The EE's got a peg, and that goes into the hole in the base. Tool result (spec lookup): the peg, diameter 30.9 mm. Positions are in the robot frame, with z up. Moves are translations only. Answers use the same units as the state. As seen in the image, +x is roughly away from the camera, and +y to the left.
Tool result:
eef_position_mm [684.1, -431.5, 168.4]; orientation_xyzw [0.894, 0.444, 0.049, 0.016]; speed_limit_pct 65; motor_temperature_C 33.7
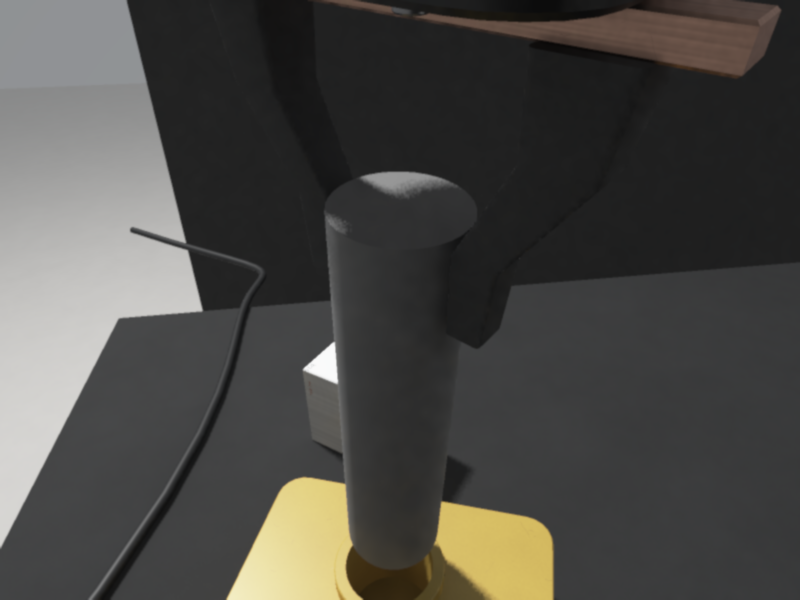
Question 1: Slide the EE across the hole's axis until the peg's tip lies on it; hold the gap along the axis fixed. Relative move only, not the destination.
[-2.3, 1.7, 0.0]
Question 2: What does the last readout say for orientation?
[0.894, 0.444, 0.049, 0.016]
